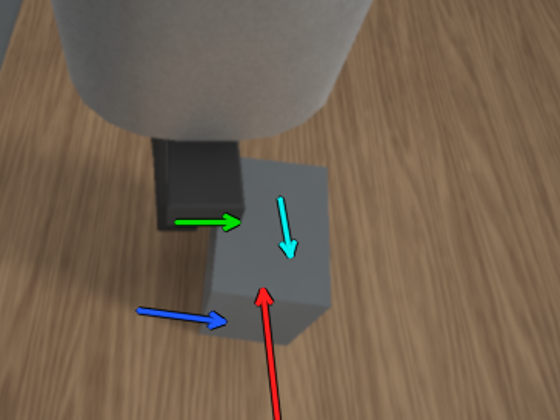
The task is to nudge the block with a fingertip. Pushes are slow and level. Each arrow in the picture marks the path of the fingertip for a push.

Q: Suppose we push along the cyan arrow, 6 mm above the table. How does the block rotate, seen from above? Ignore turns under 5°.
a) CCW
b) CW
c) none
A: b
